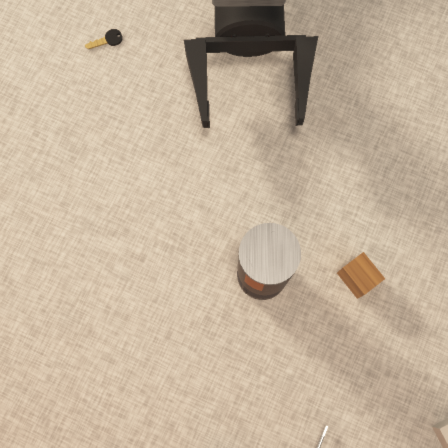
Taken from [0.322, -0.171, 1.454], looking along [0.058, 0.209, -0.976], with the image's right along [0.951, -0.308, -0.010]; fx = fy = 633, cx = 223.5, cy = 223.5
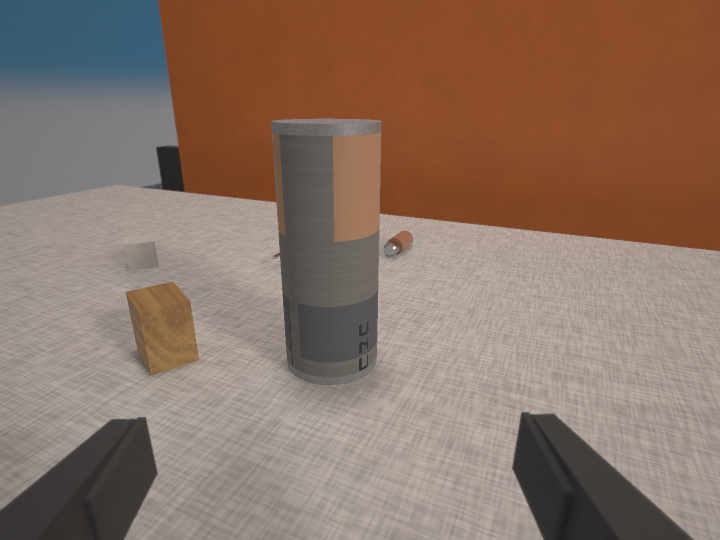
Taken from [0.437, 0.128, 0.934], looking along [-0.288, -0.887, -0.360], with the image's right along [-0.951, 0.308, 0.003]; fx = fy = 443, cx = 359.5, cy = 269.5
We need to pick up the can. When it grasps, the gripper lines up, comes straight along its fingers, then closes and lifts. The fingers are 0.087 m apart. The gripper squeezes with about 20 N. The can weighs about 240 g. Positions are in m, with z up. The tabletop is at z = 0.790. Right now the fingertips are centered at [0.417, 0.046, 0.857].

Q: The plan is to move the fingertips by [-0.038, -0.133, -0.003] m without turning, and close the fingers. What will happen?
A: It's held firmly, and lifts cleanly.

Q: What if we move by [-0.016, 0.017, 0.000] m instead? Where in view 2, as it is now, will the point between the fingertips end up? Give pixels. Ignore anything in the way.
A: [428, 480]

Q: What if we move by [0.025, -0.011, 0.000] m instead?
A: [226, 434]
